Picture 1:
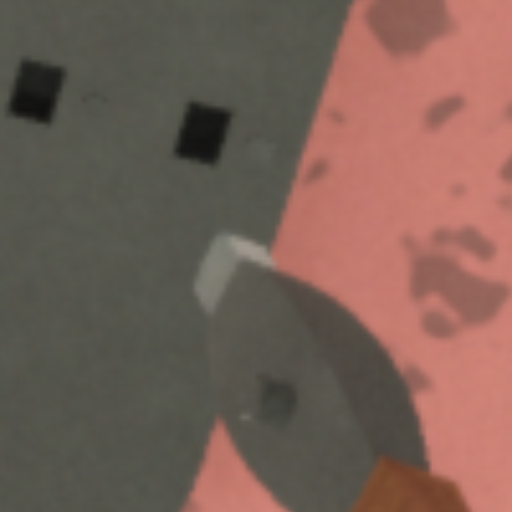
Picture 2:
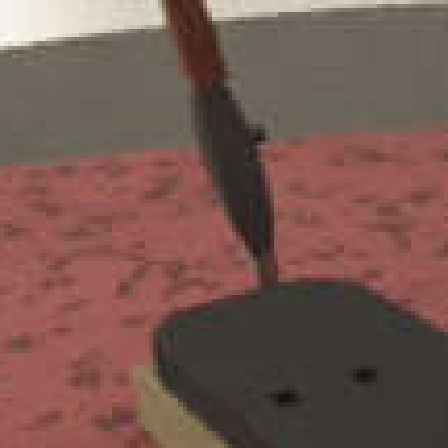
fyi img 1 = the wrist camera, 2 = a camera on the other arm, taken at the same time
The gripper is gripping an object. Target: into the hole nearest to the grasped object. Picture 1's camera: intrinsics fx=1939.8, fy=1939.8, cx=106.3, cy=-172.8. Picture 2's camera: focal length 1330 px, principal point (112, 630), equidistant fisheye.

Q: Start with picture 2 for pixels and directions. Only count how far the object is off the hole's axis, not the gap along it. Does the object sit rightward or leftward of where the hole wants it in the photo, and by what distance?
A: Leftward, 0.8 mm
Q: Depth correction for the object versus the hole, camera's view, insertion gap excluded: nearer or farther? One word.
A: nearer
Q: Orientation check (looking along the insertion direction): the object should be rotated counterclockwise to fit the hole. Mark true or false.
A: True
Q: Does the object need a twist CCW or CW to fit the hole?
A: It needs an 11° twist CCW.
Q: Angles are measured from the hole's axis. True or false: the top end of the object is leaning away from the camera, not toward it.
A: False
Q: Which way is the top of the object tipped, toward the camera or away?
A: toward
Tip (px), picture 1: (220, 255)
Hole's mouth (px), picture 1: (202, 133)
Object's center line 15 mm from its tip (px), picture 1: (290, 366)
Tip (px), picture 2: (268, 282)
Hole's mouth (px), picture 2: (286, 398)
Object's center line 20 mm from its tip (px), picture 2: (230, 155)
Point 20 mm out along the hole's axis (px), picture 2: (272, 268)
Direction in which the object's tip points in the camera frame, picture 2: [0.31, 0.70, 0.65]
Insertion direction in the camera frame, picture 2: [0.15, 0.80, 0.57]
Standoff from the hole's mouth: 17.6 mm
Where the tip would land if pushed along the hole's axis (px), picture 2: (280, 395)
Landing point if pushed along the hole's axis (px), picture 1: (201, 149)
